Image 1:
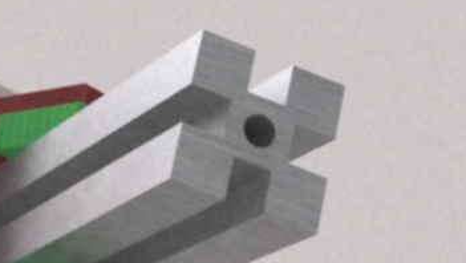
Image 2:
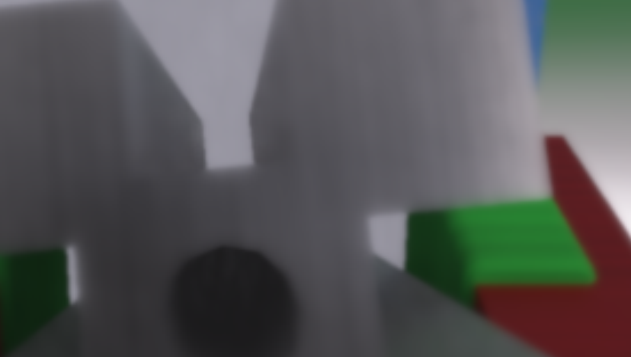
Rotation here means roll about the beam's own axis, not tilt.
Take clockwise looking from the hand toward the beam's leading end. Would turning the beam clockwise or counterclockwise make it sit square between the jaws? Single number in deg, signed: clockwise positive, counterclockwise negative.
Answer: +6
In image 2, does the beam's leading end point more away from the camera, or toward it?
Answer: Away
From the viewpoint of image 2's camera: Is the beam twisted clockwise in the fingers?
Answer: No
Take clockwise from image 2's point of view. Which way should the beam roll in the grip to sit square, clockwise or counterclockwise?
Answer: Clockwise
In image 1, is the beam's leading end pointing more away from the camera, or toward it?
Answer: Toward
